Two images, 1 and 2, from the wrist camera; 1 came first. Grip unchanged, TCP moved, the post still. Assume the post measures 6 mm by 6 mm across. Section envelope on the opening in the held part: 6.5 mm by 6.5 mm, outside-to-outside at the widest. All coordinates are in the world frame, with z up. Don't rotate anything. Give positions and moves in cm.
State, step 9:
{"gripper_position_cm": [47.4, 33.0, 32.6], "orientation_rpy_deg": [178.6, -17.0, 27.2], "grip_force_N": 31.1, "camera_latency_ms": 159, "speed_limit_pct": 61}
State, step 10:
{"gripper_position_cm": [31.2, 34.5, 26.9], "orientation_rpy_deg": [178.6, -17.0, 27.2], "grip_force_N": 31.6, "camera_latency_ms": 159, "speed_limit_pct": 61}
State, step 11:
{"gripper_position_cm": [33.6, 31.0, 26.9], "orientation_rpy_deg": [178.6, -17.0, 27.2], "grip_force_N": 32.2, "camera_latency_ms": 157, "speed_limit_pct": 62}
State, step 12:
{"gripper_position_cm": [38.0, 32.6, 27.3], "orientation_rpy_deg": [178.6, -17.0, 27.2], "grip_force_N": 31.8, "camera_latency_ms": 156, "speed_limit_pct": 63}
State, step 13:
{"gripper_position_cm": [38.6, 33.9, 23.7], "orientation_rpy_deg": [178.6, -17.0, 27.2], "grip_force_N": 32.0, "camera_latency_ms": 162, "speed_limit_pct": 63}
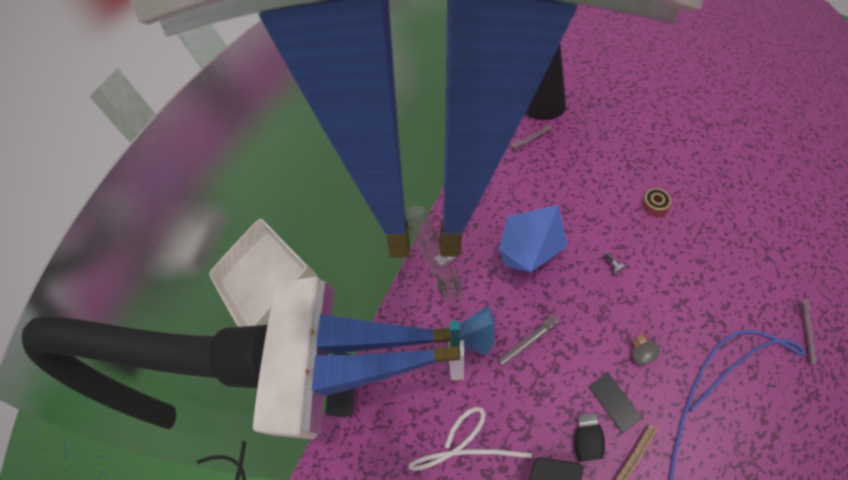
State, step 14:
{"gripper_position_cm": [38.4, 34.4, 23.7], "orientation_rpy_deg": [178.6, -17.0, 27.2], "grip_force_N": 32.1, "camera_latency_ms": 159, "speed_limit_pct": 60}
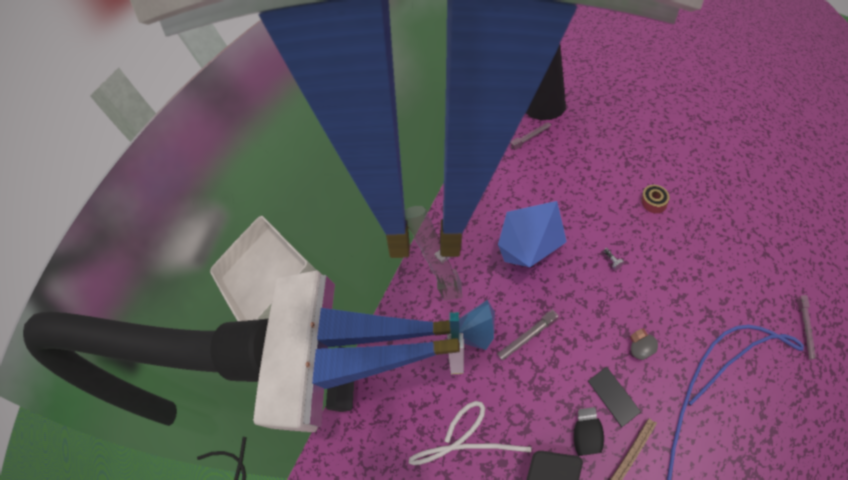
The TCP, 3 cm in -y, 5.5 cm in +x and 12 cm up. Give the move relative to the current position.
[5.5, -3.0, 12.0]
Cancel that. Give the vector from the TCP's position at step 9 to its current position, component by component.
[-9.0, 1.4, -8.9]
